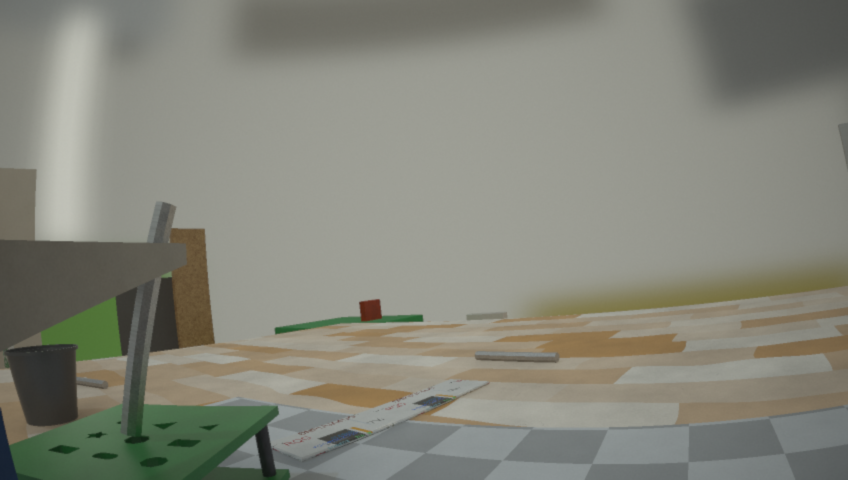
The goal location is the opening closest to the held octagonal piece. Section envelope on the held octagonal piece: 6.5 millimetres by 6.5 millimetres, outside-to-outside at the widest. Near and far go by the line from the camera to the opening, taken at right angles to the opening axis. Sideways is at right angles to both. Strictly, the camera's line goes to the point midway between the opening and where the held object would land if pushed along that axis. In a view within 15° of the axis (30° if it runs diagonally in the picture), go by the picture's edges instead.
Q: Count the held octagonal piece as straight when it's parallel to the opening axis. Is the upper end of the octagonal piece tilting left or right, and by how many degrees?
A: Right, 15 degrees
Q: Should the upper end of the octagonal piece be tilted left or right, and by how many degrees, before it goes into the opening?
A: Left, 15 degrees
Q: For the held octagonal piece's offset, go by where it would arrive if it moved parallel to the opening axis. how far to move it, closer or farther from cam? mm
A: closer, 2 mm
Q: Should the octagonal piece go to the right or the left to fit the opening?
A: It should go to the right.
